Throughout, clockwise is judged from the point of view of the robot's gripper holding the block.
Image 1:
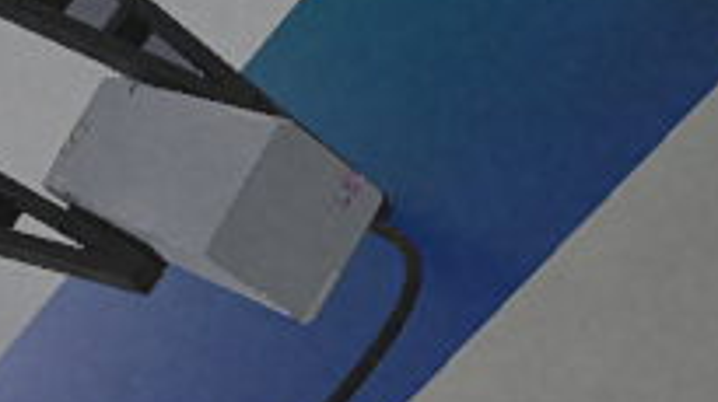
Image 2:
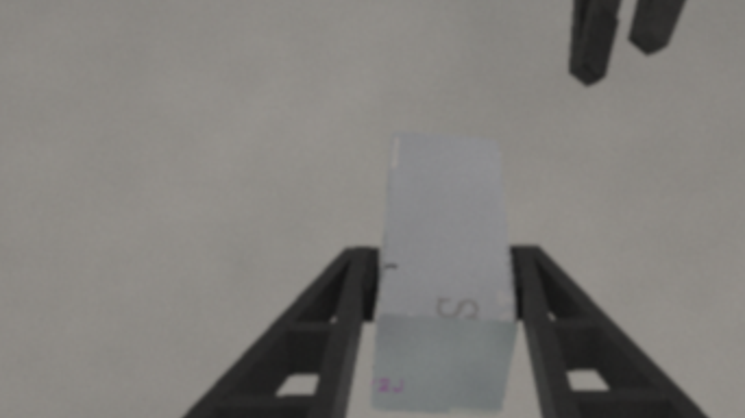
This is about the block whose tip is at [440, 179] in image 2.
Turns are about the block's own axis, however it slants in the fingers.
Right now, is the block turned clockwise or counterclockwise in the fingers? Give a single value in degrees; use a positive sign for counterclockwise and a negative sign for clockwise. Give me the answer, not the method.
-5.9
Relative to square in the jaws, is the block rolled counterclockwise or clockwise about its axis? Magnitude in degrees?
clockwise, 5.9°
